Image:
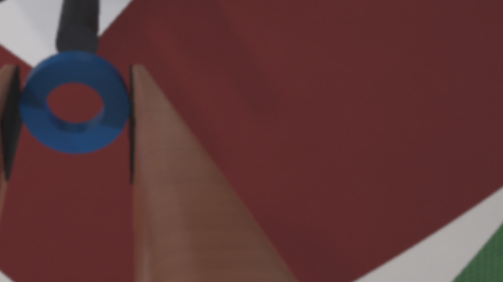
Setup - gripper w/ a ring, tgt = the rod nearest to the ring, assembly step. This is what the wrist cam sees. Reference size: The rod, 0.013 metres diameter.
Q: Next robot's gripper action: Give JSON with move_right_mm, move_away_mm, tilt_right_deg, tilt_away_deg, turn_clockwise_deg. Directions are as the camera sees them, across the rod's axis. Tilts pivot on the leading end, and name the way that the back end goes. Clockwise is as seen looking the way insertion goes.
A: {"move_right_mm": -1.3, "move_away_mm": -0.5, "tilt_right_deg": 0, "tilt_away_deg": 0, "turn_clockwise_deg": 0}
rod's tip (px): [76, 44]
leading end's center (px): [75, 98]
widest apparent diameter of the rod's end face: 43 px
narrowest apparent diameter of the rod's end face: 39 px
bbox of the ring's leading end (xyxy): [22, 50, 128, 142]
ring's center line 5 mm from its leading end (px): [74, 108]
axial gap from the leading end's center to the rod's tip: 31 mm
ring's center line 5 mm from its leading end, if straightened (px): [74, 108]
